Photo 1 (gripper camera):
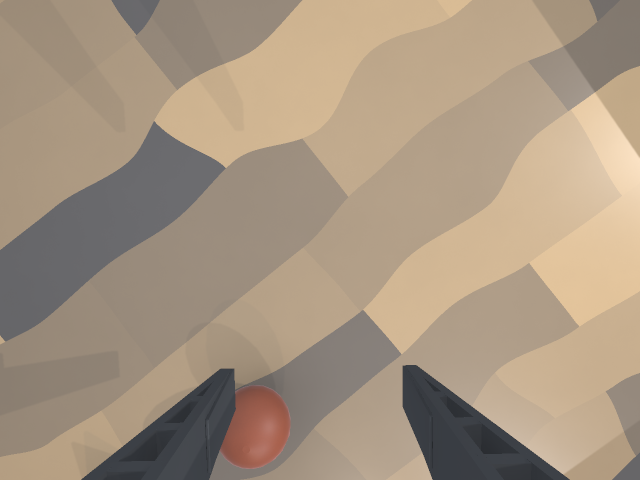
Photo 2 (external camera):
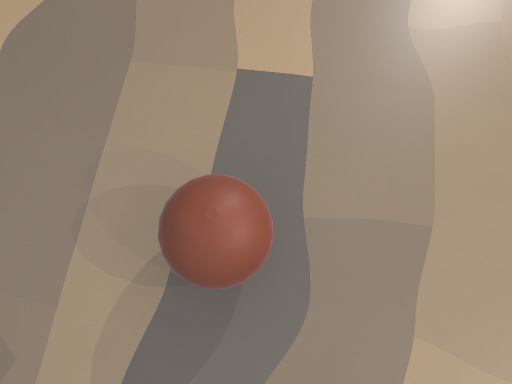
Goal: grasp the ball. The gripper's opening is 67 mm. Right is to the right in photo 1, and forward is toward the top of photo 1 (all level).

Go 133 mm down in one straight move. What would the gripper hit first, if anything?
The table
